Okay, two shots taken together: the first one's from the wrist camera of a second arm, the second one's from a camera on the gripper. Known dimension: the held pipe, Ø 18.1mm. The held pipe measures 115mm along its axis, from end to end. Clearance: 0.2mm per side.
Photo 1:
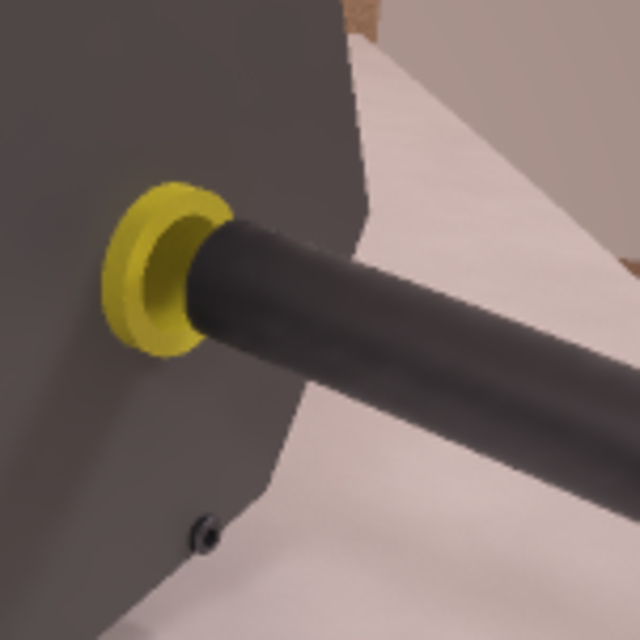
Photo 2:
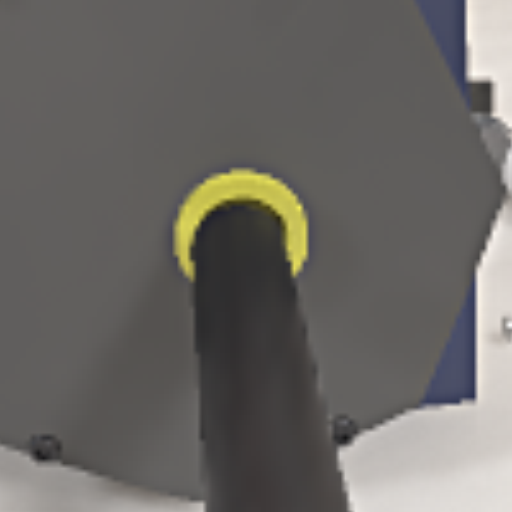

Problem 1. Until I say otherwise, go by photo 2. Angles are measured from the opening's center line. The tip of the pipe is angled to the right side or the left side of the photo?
It is angled to the left side.

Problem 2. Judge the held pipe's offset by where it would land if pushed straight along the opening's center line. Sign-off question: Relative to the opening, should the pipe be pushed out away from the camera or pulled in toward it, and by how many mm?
Out away from the camera, 2 mm

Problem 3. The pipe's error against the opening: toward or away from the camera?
Toward

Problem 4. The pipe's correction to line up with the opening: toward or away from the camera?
Away

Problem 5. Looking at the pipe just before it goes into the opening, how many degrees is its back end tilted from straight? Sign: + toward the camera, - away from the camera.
-3.5°

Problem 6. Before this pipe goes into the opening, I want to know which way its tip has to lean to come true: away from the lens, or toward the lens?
Away from the lens

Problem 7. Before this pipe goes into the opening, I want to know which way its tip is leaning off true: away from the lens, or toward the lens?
Toward the lens
